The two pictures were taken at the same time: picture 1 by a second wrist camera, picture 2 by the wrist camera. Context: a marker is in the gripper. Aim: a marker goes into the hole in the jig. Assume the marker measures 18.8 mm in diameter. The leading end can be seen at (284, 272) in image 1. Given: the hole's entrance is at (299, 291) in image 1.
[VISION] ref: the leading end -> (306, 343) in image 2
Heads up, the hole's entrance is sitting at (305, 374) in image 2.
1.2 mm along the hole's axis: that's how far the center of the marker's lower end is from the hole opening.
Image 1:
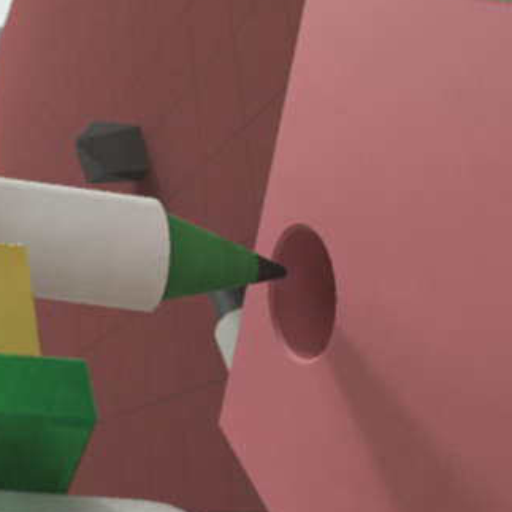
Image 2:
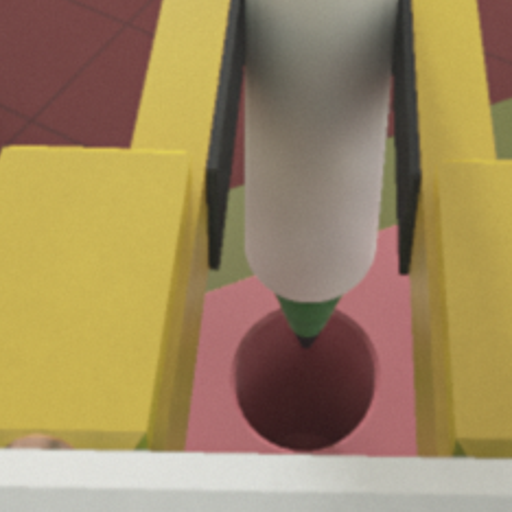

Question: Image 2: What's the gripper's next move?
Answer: Shift the marker 4.0 mm toward the camera. Then push it straight in.
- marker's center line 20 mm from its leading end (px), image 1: (172, 257)
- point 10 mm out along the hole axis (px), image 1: (241, 283)
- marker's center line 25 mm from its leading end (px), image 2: (311, 235)
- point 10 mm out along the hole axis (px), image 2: (307, 333)
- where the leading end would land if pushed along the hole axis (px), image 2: (306, 347)
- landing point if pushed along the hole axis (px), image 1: (290, 273)
